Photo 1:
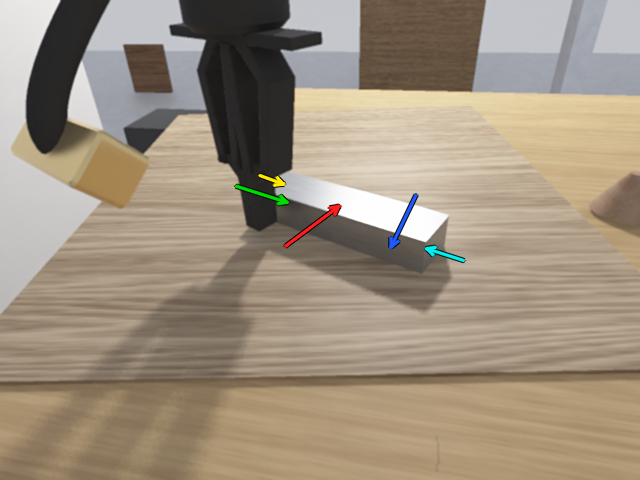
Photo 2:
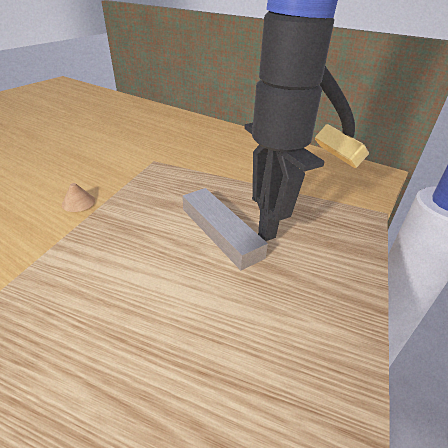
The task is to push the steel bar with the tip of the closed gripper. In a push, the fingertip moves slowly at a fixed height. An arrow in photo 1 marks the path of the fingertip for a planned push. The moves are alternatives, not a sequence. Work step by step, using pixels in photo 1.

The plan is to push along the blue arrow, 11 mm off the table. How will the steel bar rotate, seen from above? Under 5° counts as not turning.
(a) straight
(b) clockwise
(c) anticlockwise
Center of mass: [344, 215]
Path: [415, 195] to [391, 246]
Looking along the push, its line passes 40 mm left of the center of mass.
Pushing on the left turns it clockwise.
Answer: b

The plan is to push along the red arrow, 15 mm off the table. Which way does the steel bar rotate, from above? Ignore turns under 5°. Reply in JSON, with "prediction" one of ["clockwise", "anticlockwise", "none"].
Center of mass: [344, 215]
Path: [285, 246] to [338, 206]
Looking along the push, its line passes 8 mm left of the center of mass.
Pushing on the left turns it clockwise.
Answer: {"prediction": "clockwise"}
